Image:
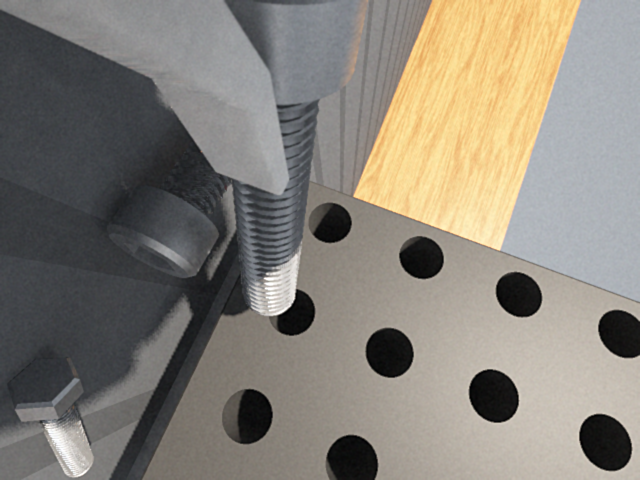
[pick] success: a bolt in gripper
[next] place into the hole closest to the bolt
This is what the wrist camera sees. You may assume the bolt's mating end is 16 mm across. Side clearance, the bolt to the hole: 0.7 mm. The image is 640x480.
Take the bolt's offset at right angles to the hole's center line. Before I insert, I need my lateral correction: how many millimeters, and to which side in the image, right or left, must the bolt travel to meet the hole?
5 mm, right

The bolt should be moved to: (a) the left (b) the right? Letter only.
b

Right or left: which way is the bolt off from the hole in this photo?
It's off to the left.

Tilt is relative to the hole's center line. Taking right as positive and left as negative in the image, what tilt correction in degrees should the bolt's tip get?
7°

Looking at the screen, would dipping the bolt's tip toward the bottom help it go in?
No

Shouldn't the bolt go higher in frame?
No
